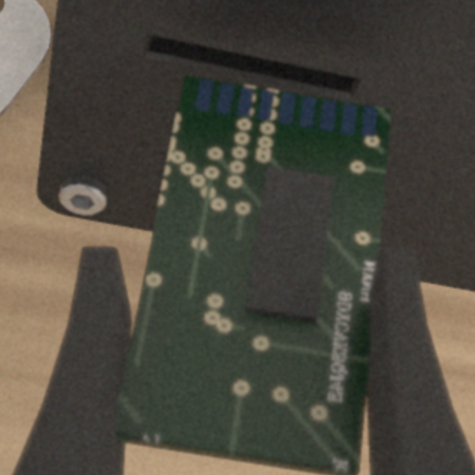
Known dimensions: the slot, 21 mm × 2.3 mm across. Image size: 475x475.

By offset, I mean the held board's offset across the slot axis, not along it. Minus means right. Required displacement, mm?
3.6 mm
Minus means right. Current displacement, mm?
-3.6 mm
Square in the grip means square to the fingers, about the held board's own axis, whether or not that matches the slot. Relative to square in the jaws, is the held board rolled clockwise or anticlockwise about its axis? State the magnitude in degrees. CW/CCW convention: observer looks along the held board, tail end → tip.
6° clockwise
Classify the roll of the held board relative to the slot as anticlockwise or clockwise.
Anticlockwise
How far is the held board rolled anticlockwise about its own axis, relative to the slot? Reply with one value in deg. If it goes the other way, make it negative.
7
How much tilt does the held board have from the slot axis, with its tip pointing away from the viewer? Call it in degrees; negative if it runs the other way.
-4
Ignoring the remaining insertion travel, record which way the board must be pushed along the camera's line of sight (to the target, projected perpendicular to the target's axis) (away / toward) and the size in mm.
Away, 1.3 mm
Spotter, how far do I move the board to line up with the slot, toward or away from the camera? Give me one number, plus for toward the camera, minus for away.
-1.3 mm
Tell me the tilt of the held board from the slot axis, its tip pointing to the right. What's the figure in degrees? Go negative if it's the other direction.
4
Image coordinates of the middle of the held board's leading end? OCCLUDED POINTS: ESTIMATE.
[287, 95]
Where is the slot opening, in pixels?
[252, 67]
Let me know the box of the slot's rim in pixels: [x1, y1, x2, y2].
[147, 38, 356, 96]
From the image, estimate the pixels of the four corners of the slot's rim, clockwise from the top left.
[151, 38], [356, 80], [349, 96], [147, 54]
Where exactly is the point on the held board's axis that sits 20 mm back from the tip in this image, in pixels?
[262, 269]
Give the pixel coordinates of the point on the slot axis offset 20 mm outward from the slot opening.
[238, 226]
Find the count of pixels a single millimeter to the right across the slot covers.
10.0
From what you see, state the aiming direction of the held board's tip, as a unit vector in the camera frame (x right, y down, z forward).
[0.13, -0.86, 0.48]
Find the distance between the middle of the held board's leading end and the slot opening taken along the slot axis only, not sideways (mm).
4.7
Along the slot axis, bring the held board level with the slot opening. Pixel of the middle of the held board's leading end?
[289, 61]
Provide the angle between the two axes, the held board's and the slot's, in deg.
5
